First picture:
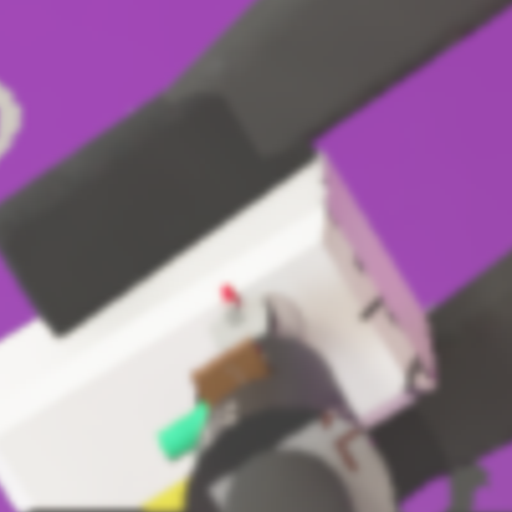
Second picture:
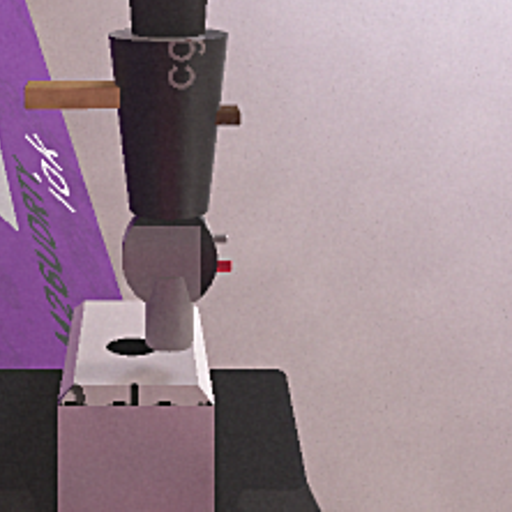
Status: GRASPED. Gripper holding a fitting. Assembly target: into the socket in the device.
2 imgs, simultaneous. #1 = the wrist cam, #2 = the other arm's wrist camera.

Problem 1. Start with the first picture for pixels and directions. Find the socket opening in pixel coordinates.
(234, 398)
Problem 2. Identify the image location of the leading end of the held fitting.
(269, 325)
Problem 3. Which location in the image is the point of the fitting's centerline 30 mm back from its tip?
(285, 493)
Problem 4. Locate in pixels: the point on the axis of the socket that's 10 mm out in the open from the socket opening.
(231, 453)
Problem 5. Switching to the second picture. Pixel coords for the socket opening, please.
(132, 346)
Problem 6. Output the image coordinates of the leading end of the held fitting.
(169, 343)
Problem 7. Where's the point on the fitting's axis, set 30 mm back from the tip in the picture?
(168, 59)
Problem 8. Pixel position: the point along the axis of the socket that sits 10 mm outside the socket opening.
(132, 255)
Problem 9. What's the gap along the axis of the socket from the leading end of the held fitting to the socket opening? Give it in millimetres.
2.2 mm
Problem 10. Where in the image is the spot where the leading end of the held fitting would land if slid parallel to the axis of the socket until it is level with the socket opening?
(169, 364)
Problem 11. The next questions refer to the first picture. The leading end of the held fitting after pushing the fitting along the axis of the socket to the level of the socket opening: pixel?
(269, 314)
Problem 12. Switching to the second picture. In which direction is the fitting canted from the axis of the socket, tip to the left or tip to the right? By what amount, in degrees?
0°
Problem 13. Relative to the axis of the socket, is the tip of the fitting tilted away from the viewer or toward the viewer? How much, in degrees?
away, 2°
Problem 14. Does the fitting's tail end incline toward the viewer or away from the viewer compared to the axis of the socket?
toward
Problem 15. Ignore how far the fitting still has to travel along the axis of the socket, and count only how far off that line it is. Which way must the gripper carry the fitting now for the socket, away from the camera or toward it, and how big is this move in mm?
Away from the camera, 5.3 mm.
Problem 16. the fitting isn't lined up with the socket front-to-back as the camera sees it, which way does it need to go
back, away from the camera
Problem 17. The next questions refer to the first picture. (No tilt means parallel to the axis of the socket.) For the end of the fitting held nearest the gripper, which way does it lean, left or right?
right
